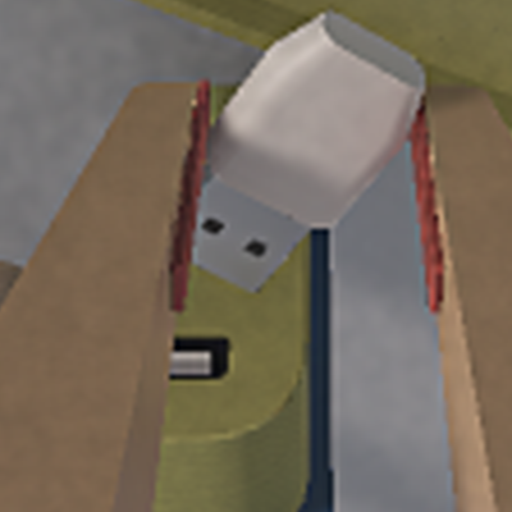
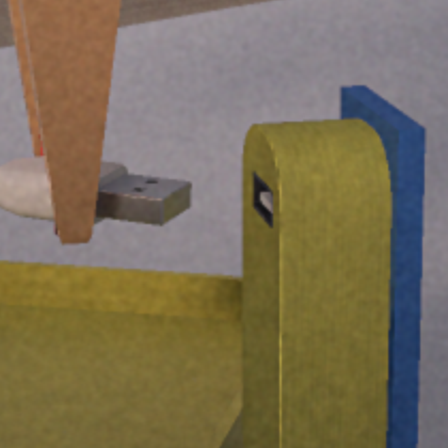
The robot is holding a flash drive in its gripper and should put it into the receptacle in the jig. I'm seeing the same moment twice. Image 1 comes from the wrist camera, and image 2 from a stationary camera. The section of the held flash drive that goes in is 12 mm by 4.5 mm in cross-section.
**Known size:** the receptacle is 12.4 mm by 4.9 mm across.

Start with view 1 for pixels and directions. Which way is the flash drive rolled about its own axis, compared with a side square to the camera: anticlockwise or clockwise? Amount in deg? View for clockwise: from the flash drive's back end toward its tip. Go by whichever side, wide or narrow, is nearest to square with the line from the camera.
Anticlockwise, 22 degrees

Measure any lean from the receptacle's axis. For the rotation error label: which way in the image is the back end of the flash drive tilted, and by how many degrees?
Right, 33°

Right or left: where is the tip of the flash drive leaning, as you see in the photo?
left

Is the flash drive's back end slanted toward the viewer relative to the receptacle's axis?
Yes

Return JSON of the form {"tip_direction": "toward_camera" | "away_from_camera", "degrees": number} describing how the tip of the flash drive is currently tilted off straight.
{"tip_direction": "away_from_camera", "degrees": 7}

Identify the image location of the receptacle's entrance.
x=165, y=357

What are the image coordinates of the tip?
x=208, y=257

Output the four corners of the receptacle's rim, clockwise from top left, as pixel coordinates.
x=112, y=341, x=224, y=340, x=221, y=374, x=105, y=375

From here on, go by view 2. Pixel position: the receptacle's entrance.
x=262, y=199

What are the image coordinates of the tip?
x=177, y=203

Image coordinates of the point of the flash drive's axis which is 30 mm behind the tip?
x=10, y=181

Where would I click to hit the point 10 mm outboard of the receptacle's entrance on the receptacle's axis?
x=201, y=203

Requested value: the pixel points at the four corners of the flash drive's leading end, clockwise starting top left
x=162, y=199, x=192, y=181, x=191, y=207, x=162, y=226

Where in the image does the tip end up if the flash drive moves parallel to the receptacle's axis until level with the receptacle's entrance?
x=255, y=198

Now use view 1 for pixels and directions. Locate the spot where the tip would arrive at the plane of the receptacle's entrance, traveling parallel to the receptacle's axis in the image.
x=214, y=348

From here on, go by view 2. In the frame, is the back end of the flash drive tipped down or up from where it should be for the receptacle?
up

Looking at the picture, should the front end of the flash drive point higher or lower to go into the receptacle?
higher

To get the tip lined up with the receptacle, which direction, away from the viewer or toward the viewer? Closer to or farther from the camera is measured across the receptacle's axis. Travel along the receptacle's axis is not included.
Toward
